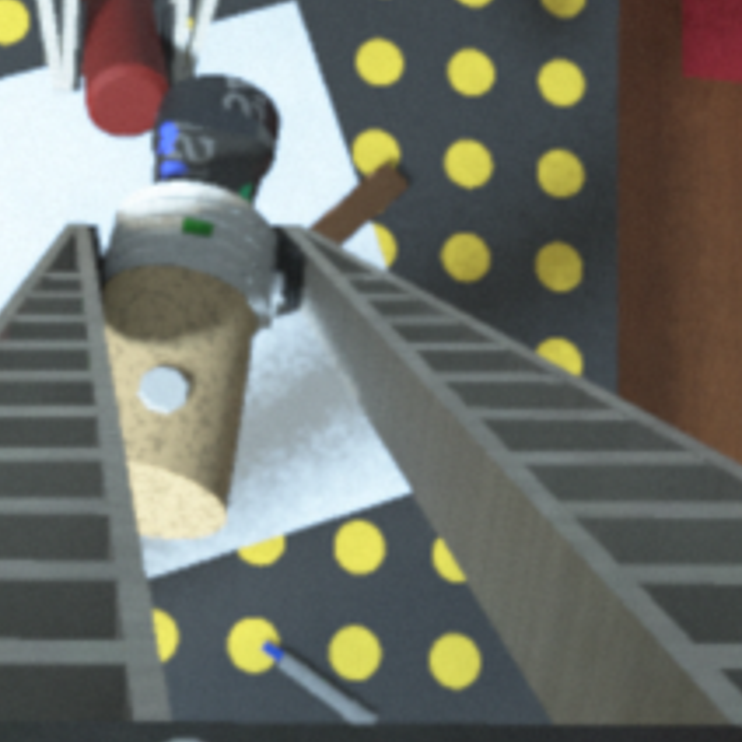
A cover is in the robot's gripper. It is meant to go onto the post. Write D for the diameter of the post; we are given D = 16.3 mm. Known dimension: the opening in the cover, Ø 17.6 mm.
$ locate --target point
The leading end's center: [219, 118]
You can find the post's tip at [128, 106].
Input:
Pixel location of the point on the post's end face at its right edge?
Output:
[162, 99]
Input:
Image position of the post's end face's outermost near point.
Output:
[121, 77]
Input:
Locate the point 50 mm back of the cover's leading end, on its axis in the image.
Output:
[170, 345]
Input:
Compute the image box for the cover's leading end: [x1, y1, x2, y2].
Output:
[158, 72, 281, 159]
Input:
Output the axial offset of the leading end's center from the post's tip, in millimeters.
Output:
4.5 mm
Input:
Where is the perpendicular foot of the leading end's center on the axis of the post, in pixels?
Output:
[129, 119]
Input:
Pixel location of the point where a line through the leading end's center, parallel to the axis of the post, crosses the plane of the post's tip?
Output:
[215, 105]
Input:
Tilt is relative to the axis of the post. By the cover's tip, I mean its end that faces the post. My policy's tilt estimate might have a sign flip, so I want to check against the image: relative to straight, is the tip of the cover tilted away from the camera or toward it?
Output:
The tip is tilted toward the camera.
